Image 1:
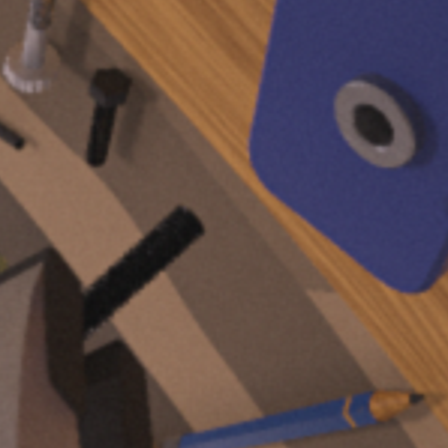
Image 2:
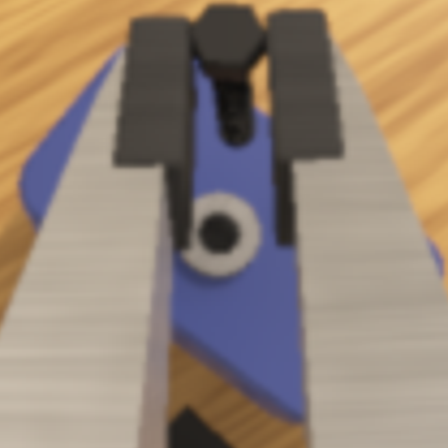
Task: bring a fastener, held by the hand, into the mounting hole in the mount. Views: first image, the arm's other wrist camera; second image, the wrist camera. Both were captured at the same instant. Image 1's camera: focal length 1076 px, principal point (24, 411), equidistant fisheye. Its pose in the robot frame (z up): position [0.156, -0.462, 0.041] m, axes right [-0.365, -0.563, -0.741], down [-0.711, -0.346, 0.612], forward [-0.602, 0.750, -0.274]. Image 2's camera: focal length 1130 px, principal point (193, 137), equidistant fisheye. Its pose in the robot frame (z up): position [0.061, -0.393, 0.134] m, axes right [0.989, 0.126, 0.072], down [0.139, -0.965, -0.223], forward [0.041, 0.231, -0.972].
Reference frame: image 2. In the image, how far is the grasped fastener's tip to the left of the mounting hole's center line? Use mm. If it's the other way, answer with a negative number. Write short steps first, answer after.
Tip at (237, 131), mounting hole at (219, 233)
Gap along the axis ≈ 29.1 mm
Pushed straight in, it lands at (219, 168)
Its miss has a component of 0.5 px to the right
Scale that way ≈ 5.54 px/mm
Offset = 0.5 / 5.54 = 0.1 mm
So: -0.1

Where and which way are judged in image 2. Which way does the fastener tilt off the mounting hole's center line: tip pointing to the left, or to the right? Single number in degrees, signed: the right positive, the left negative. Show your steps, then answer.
Tip at (237, 131)
30 mm back along its center line: (228, 48)
If it were straight, that would be at (262, 78)
The difference has a component of 33.1 px to the left
At about 7.61 px/mm, that's 33.1 / 7.61 = 4.3 mm
Its back end leans asin(4.3 / 30) = 8° that way, so its tip points to the right
So: 8

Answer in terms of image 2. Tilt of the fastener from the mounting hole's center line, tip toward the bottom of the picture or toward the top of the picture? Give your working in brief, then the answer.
Tip at (237, 131)
30 mm back along its center line: (228, 48)
If it were straight, that would be at (262, 78)
The difference has a component of 30.7 px toward the top of the picture
At about 7.33 px/mm, that's 30.7 / 7.33 = 4.2 mm
Its back end leans asin(4.2 / 30) = 8° that way, so its tip points toward the bottom of the picture
So: down

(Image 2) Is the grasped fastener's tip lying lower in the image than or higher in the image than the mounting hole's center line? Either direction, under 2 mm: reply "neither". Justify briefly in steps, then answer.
Tip at (237, 131), mounting hole at (219, 233)
Gap along the axis ≈ 29.1 mm
Pushed straight in, it lands at (219, 168)
Its miss has a component of 65.3 px toward the top of the picture
Scale that way ≈ 5.48 px/mm
Offset = 65.3 / 5.48 = 11.9 mm
So: higher

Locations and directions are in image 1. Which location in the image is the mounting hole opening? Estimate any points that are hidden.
(372, 127)

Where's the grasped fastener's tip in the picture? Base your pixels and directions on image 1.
(192, 219)

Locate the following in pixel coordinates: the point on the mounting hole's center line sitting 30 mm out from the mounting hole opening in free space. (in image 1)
(243, 232)

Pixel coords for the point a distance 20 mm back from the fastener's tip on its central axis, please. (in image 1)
(92, 308)

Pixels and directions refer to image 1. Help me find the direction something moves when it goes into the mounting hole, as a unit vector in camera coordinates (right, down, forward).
[0.74, -0.61, 0.27]

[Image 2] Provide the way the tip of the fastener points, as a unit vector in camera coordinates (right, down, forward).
[0.07, 0.36, 0.93]

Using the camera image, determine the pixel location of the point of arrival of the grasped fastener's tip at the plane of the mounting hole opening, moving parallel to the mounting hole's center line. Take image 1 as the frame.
(315, 121)
